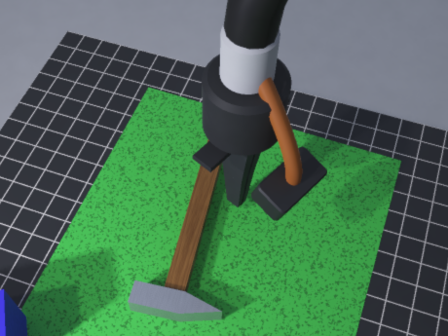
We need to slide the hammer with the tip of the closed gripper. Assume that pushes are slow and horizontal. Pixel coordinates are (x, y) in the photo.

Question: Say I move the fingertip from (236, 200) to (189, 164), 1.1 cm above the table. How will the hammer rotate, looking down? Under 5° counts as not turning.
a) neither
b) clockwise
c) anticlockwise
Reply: c
